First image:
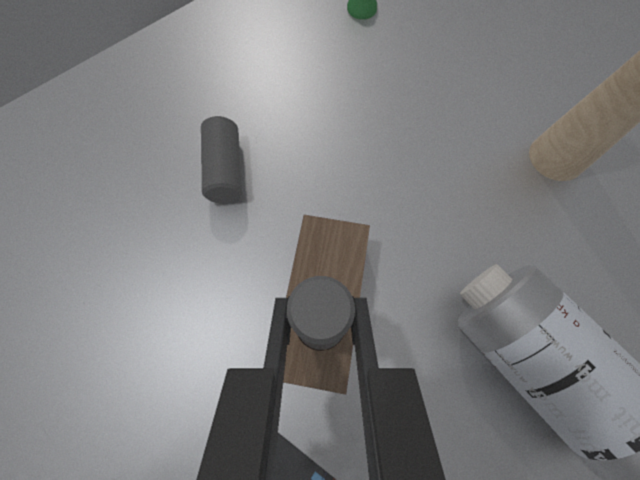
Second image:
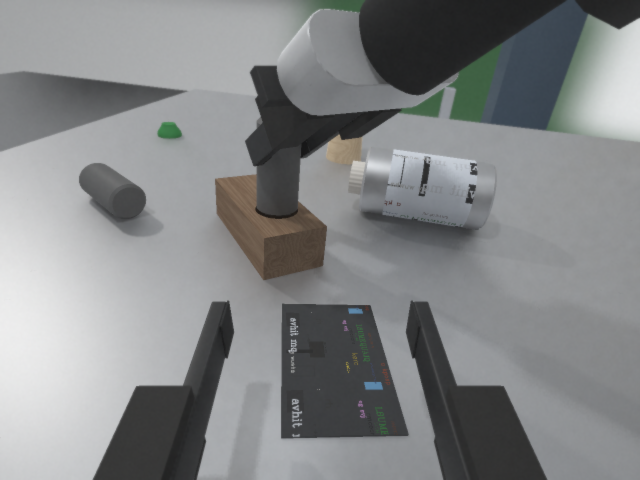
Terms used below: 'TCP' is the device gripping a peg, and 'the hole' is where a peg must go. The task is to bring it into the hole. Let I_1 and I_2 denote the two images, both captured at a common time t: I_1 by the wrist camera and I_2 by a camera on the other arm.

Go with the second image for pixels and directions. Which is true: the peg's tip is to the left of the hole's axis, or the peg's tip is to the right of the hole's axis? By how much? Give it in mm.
0.2 mm right
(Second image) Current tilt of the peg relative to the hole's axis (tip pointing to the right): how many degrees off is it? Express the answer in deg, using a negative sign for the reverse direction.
0
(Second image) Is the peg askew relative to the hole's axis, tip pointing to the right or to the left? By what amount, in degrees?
0 degrees
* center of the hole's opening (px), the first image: x=320, y=324
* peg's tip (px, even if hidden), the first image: x=321, y=324
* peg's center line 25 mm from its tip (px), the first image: x=321, y=319
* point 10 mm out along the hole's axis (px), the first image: x=320, y=322
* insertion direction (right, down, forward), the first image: [0.00, 0.33, 0.94]
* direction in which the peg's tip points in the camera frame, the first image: [0.00, 0.33, 0.94]
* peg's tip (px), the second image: x=277, y=208
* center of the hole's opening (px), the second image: x=276, y=209
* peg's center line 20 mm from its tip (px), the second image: x=277, y=182
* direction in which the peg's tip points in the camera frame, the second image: [-0.08, 0.87, 0.49]
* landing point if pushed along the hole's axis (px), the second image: x=277, y=209
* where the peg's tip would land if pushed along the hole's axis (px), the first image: x=321, y=324
